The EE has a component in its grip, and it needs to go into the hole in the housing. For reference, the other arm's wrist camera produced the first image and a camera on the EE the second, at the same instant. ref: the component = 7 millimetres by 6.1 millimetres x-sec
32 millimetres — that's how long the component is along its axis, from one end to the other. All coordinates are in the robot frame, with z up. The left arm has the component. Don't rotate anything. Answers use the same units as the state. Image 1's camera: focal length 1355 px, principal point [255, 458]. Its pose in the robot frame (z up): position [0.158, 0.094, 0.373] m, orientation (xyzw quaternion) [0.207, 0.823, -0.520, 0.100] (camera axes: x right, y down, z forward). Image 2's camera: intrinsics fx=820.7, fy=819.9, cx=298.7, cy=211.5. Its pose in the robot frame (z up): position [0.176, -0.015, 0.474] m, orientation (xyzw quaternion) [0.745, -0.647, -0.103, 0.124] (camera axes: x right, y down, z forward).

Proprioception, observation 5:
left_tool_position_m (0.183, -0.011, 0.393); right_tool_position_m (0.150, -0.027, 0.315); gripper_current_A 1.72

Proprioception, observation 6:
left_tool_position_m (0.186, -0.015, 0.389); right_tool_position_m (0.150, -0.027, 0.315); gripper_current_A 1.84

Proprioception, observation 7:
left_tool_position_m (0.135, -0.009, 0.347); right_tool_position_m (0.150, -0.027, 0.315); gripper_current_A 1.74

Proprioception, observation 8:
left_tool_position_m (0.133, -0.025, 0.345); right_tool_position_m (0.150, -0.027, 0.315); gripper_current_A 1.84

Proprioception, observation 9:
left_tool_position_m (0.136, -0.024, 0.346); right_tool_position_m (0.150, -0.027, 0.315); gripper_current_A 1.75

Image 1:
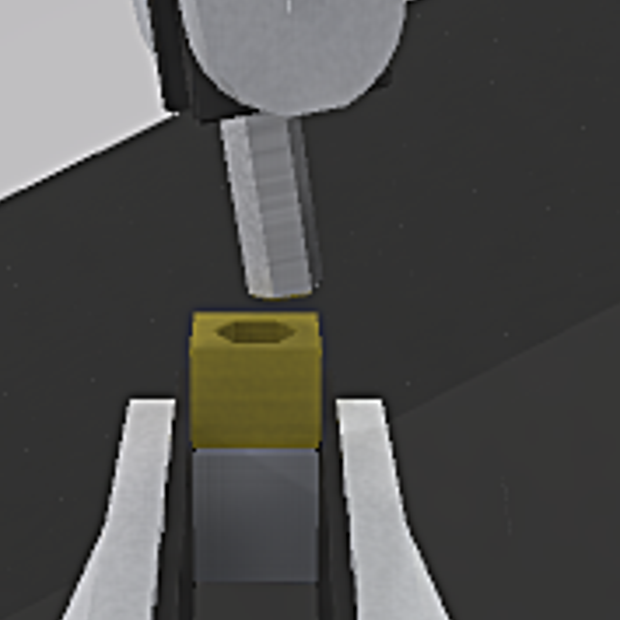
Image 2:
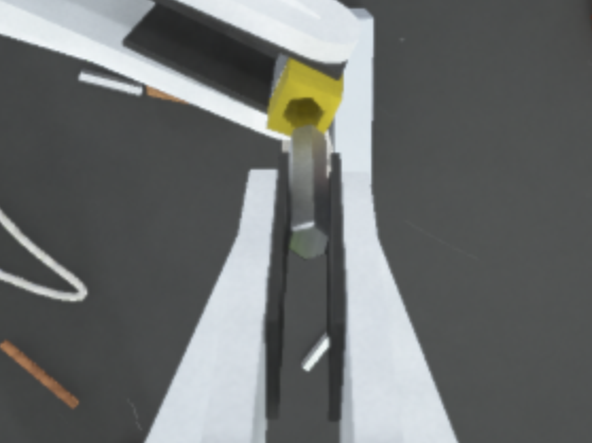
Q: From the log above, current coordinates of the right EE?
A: (0.150, -0.027, 0.315)

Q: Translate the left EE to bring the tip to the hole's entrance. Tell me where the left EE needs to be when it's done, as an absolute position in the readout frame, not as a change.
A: (0.140, -0.023, 0.344)
